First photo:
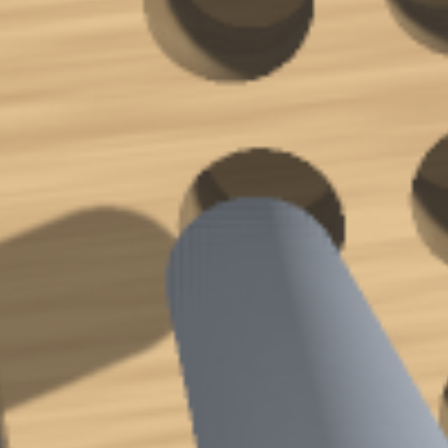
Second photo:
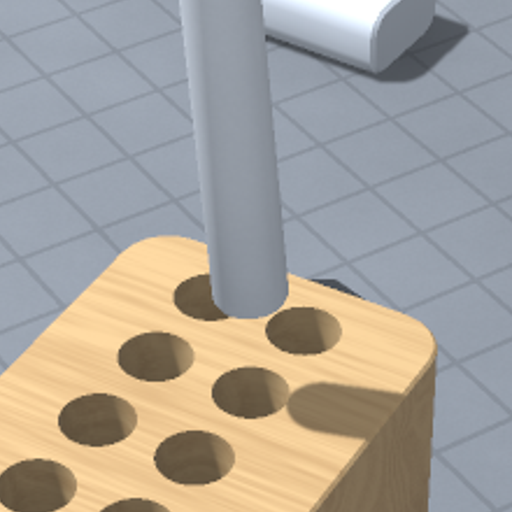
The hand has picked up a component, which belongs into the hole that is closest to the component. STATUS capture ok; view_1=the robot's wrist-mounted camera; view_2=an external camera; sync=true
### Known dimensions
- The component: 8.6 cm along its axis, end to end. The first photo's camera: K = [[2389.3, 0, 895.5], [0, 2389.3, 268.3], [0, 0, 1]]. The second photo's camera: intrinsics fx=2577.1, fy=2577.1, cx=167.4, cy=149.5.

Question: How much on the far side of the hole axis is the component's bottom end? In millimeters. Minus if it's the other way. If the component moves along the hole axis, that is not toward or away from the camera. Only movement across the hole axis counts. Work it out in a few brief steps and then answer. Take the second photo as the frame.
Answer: Leading end at [251, 298], hole at [250, 392]
Gap along the axis ≈ 17.6 mm
Pushed straight in, it lands at [251, 392]
Its miss has a component of 0.2 px to the near side
Scale that way ≈ 4.5 px/mm
Offset = 0.2 / 4.5 = 0.0 mm
Final answer: 0.0
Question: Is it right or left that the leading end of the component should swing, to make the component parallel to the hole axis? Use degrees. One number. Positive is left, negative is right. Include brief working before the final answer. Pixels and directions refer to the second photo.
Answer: Leading end at [251, 298]
30 mm back along its center line: [233, 120]
If it were straight, that would be at [251, 126]
The difference has a component of 18.8 px left
At about 7.36 px/mm, that's 18.8 / 7.36 = 2.6 mm
Its back end leans asin(2.6 / 30) = 5° that way, so its leading end points right
Final answer: 5
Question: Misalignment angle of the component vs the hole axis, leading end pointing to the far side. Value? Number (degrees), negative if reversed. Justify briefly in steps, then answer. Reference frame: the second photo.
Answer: If it were straight, the component would be seen about 51° from end-on
It's seen about 54° from end-on
Its back end leans 54 - 51 = 3° to the far side, so its leading end points to the near side
Final answer: -3
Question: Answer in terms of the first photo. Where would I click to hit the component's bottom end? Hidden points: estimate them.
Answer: [253, 277]
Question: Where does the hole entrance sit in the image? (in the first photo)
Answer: [262, 228]
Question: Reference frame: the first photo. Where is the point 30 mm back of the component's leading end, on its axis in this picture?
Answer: [295, 388]
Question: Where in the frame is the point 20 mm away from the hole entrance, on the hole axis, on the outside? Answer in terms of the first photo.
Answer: [253, 285]
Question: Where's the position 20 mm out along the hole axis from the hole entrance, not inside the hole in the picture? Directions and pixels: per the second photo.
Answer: [251, 285]
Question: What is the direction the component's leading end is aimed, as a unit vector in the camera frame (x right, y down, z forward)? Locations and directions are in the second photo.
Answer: [0.10, 0.84, 0.53]
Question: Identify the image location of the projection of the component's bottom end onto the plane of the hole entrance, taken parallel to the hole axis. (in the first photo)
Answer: [261, 228]
